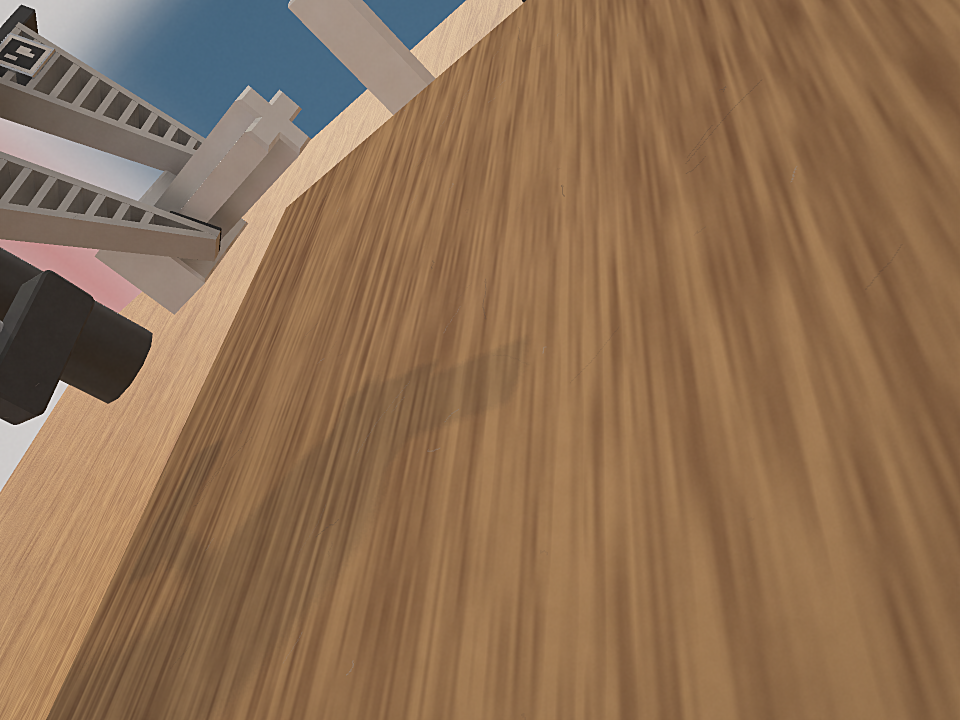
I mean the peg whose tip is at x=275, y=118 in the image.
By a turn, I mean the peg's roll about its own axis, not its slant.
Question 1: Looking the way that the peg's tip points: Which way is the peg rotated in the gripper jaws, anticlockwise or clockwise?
anticlockwise
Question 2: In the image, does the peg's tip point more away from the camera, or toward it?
toward
